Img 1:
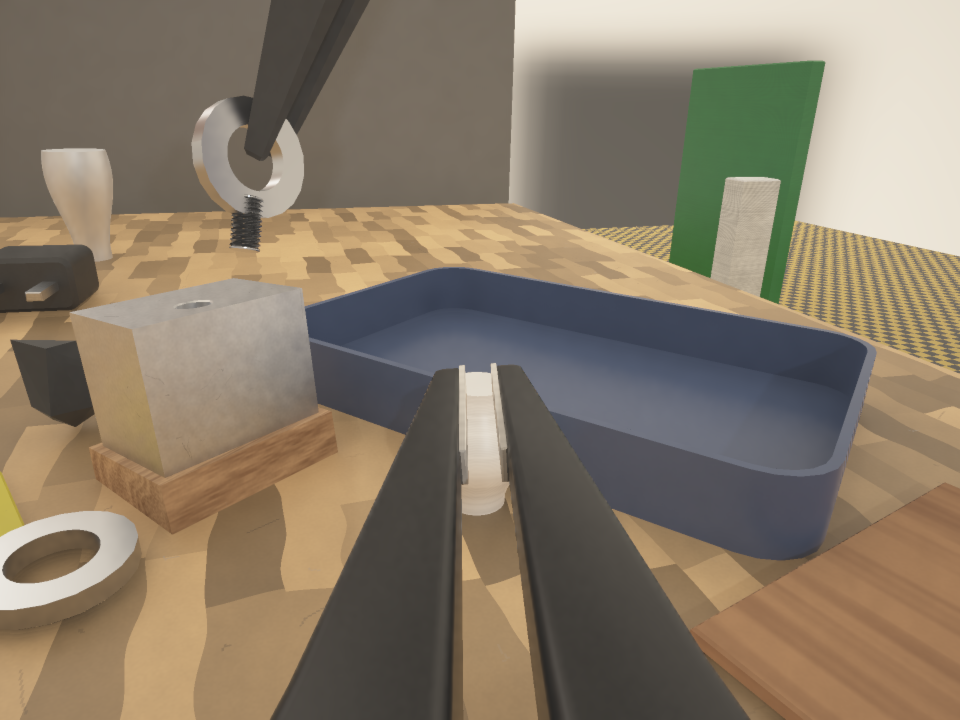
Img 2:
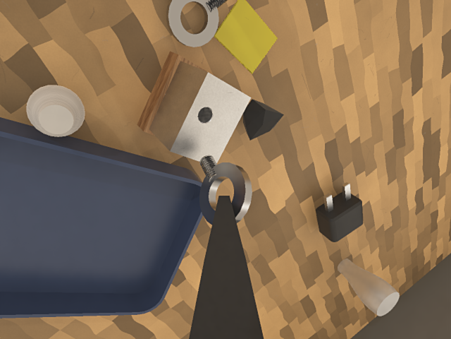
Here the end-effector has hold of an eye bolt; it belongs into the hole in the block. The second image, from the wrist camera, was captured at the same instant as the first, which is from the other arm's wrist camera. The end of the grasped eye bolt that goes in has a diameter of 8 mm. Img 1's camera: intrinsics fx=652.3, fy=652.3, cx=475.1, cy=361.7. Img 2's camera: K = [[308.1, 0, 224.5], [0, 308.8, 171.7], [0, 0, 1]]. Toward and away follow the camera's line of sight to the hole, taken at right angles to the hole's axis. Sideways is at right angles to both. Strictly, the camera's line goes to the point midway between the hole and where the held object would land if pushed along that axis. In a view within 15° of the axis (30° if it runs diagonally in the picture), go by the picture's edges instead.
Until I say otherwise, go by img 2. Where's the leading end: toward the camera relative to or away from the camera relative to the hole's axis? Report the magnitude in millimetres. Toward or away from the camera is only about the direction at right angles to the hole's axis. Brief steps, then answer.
Img 2: leading end at (206, 160), hole at (205, 115)
Img 1: leading end at (244, 250), hole at (193, 304)
Let g be the gap along the axis, d the offset away from img 2's camera, and s the offset downward in img 2
s ≈ 18.2 mm
In img 2 it looks 12.7 mm out along the axis: 0.53 g + 0.84 d - 0.09 s = 12.7
In img 1 it looks 12.2 mm out along the axis: 0.98 g + 0.19 d + 0.05 s = 12.2
Solving: g = 9.4 mm, d = 11.2 mm
Answer: away, 11.2 mm

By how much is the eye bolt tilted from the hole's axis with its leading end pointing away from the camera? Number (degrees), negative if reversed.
-10

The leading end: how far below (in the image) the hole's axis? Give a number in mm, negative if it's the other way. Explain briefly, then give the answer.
Leading end at (206, 160), hole at (205, 115)
Gap along the axis ≈ 9.3 mm
Pushed straight in, it lands at (198, 153)
Its miss has a component of 34.2 px down in the image
Scale that way ≈ 1.88 px/mm
Offset = 34.2 / 1.88 = 18.2 mm
Answer: 18.2

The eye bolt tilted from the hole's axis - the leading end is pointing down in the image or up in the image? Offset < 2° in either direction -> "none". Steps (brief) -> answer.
Leading end at (206, 160)
30 mm back along its center line: (229, 204)
If it were straight, that would be at (236, 187)
The difference has a component of 18.8 px down in the image
At about 2.17 px/mm, that's 18.8 / 2.17 = 8.7 mm
Its rear end leans asin(8.7 / 30) = 17° that way, so its leading end points up in the image
Answer: up
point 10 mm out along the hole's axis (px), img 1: (185, 262)
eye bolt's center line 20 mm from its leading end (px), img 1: (250, 174)
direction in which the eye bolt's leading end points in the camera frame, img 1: [-0.07, 1.00, 0.01]
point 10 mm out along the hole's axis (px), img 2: (214, 121)
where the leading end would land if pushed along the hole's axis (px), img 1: (250, 285)

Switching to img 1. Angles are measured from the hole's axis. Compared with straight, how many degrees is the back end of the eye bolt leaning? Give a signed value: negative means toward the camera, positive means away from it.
+14°

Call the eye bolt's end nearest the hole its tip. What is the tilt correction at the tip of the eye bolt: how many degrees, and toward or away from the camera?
14° away from the camera

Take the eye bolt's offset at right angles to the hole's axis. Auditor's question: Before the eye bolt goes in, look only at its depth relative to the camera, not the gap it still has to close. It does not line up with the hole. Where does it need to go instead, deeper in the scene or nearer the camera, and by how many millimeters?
Nearer the camera, 16.1 mm

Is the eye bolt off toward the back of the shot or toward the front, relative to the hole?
Toward the back
